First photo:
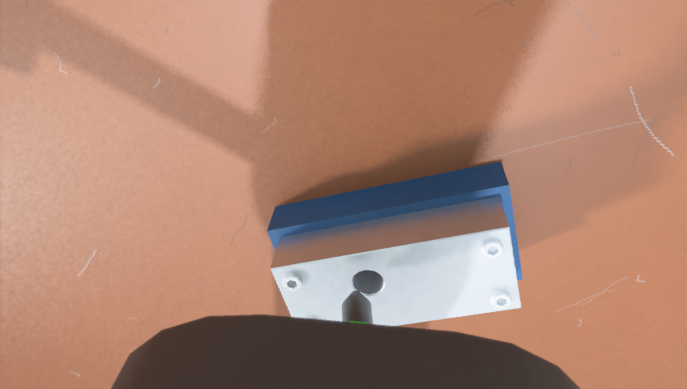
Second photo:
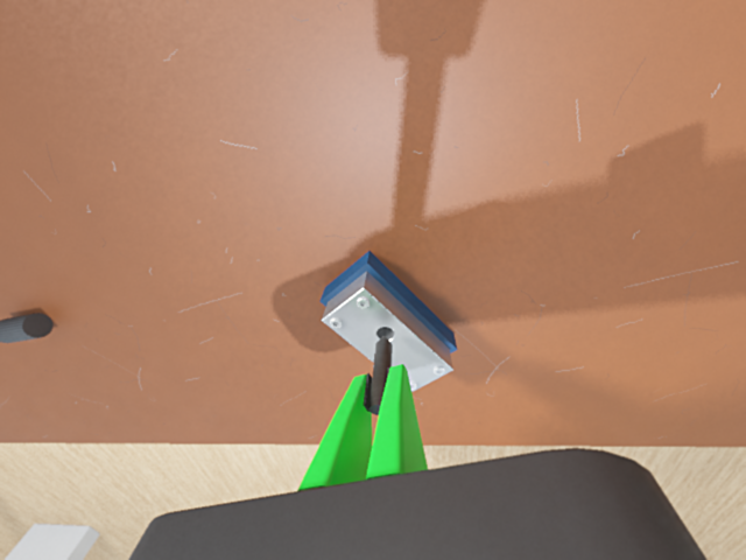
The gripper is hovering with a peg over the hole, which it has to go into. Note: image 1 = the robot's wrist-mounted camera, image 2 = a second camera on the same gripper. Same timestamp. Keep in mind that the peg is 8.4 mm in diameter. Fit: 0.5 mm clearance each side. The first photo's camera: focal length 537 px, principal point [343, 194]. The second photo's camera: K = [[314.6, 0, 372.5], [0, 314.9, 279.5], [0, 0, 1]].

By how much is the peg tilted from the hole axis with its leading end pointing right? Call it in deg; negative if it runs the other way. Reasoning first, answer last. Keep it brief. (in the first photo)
Leading end at [355, 293]
10 mm back along its center line: [357, 320]
If it were straight, that would be at [353, 318]
The difference has a component of 4.0 px right
At about 3.68 px/mm, that's 4.0 / 3.68 = 1.1 mm
Its tail end leans asin(1.1 / 10) = 6° that way, so its leading end points left
Final answer: -6
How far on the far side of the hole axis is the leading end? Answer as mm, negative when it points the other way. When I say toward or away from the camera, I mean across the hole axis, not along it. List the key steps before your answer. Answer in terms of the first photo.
The first photo: leading end at [355, 293], hole at [368, 283]
The second photo: leading end at [384, 337], hole at [385, 334]
Let g be the gap along the axis, d the offset away from the first photo's camera, and s the offset to the right in the first photo
s ≈ -3.4 mm
In the first photo it looks 3.2 mm out along the axis: 0.65 g + 0.76 d + 0.01 s = 3.2
In the second photo it looks -0.2 mm across the axis (right is positive): -0.89 d + 0.46 s = -0.2
Solving: g = 6.8 mm, d = -1.5 mm
Final answer: -1.5
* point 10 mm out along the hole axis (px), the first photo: [366, 306]
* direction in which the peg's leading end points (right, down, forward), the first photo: [-0.03, -0.57, 0.82]
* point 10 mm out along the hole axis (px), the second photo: [384, 348]
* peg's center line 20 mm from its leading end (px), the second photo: [382, 372]
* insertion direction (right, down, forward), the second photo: [0.08, -0.52, 0.85]
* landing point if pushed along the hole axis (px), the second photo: [385, 328]
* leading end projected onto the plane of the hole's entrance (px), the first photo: [356, 278]
